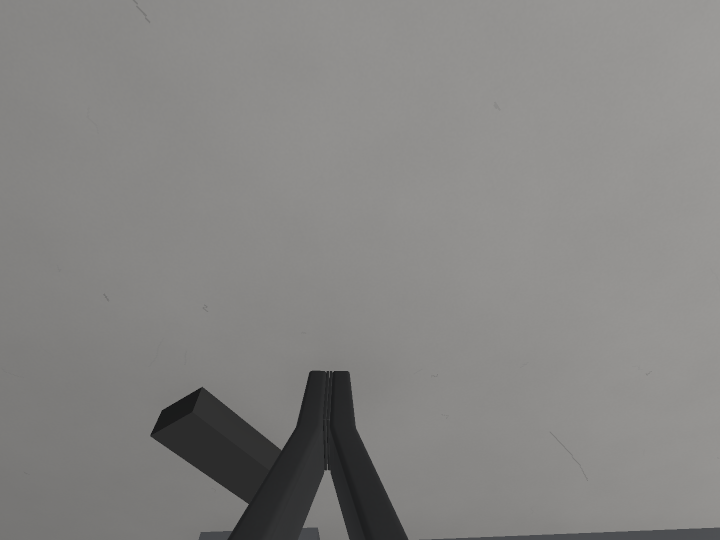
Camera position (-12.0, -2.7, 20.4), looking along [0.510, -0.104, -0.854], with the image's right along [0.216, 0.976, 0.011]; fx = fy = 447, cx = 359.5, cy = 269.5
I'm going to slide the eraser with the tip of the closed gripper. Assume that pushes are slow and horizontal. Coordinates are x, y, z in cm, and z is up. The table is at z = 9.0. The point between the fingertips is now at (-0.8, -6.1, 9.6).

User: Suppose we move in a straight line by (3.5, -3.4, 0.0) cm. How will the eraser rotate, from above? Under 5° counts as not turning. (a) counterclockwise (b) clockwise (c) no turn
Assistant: b

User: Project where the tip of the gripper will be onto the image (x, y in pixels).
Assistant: (268, 472)

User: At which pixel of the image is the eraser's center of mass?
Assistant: (228, 449)

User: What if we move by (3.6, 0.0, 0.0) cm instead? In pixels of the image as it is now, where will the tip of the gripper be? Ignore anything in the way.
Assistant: (352, 461)

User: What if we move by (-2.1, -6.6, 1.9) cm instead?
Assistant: (93, 433)

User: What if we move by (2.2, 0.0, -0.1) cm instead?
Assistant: (344, 435)

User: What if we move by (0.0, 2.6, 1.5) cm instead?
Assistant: (410, 420)
